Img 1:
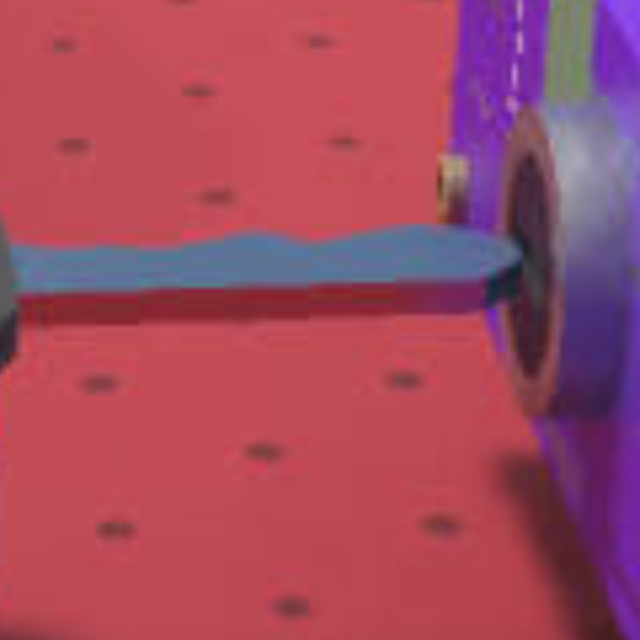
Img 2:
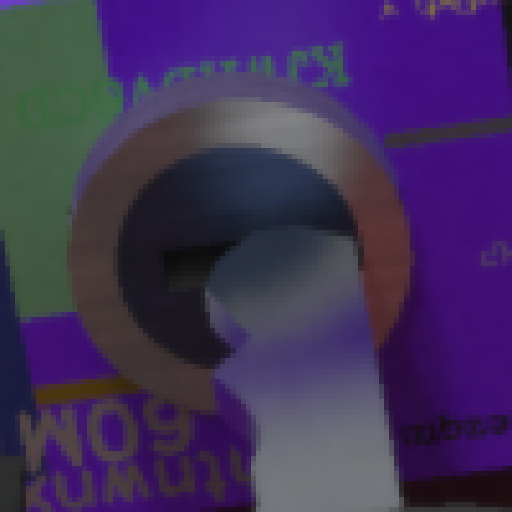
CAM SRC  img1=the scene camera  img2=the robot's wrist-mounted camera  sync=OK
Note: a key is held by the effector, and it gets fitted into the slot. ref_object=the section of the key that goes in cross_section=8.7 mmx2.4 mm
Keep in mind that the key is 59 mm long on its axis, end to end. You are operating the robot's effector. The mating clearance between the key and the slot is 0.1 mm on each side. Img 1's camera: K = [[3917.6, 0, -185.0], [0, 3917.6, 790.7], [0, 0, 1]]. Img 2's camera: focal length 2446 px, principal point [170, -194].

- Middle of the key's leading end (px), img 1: [517, 265]
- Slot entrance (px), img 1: [528, 264]
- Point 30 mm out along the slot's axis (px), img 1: [71, 282]
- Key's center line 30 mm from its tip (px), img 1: [55, 280]
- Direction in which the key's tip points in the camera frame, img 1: [1.00, -0.04, 0.04]
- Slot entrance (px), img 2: [239, 260]
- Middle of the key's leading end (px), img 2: [279, 246]
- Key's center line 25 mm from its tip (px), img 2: [303, 467]
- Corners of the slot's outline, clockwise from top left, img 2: [161, 251], [310, 229], [316, 269], [168, 290]
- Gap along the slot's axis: 1 mm
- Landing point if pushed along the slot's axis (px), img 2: [278, 236]
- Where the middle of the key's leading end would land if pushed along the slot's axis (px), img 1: [538, 264]
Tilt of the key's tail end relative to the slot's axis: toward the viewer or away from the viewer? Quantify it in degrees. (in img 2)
Toward, 0.6°
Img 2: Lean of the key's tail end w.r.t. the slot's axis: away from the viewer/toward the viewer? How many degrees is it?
Toward, 0.6°
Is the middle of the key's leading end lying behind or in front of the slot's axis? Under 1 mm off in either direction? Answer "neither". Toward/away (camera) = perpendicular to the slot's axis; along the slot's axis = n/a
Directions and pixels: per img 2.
In front
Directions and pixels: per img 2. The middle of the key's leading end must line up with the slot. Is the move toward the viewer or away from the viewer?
Away
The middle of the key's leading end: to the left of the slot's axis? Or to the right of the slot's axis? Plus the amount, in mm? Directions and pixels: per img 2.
Right, 2 mm
